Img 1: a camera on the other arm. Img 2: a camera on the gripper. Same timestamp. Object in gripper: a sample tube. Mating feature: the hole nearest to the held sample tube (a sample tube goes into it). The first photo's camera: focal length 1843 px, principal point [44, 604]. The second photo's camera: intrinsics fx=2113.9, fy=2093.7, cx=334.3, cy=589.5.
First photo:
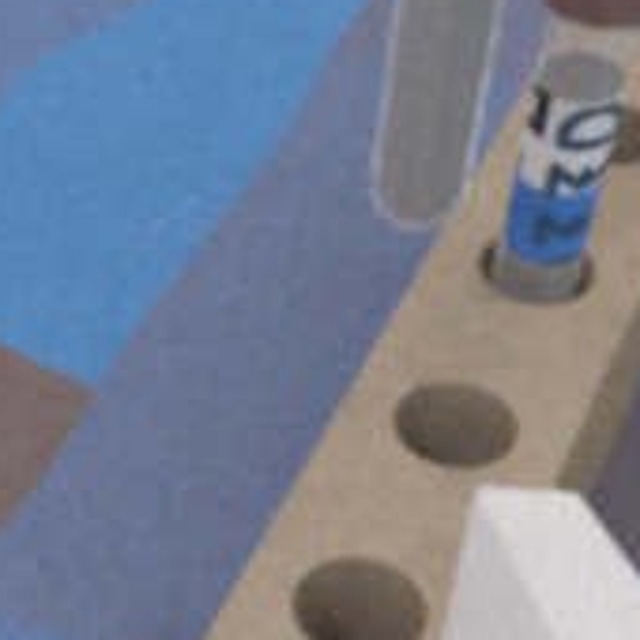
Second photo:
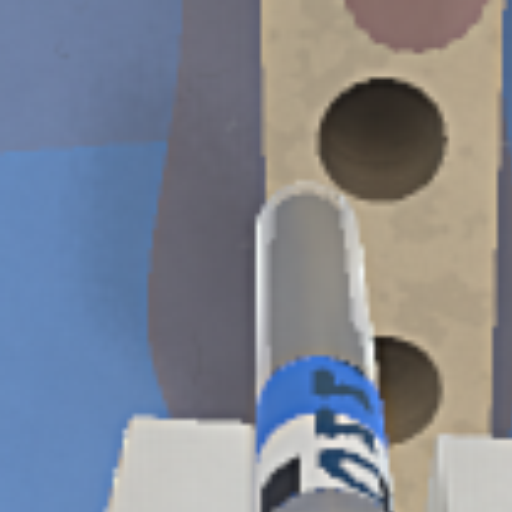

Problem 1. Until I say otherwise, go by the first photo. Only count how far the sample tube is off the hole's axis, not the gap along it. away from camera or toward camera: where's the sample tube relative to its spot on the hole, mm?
away from camera, 2.3 mm
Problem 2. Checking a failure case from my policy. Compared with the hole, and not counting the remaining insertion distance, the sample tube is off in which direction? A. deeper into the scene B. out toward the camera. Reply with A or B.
A
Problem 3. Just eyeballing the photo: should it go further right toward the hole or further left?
It should go further right.
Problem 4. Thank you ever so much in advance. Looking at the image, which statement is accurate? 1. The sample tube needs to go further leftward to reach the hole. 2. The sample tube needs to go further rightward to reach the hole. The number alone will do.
2
